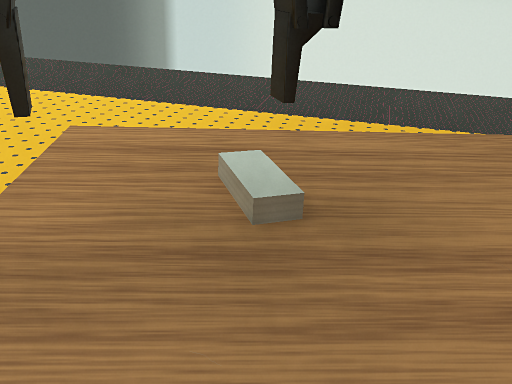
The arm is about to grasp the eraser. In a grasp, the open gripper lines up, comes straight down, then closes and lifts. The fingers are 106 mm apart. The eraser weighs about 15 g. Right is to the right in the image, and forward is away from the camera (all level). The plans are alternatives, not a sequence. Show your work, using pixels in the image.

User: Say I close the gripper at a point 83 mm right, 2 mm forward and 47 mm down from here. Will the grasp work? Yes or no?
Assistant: Open fingertips: [237, 220] and [433, 193]
Their height above the table: 2 mm
Way in: clear.
The fingers overlap it by 11 mm from their tips.
They meet a corner or a slope.
That's too steep for friction to hold.
Answer: No

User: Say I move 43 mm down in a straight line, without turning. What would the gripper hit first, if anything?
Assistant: Path of the gripper's tip: [163, 104] to [167, 194]
Height above the table: 49 mm to 6 mm
After 37 mm, a finger hits the eraser at [274, 164].
Answer: The eraser
